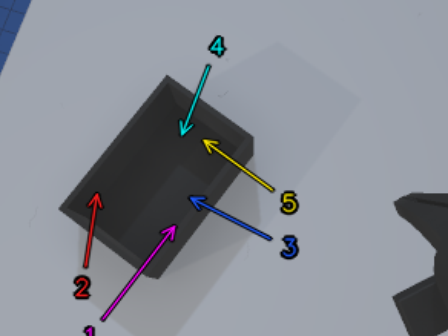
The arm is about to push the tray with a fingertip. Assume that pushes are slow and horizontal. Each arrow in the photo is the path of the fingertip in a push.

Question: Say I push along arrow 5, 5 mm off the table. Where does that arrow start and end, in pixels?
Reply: From (272, 190) to (204, 140)

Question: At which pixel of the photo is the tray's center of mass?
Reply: (163, 181)

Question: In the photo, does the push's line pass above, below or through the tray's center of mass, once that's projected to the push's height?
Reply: Above it

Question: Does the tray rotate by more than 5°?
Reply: Yes
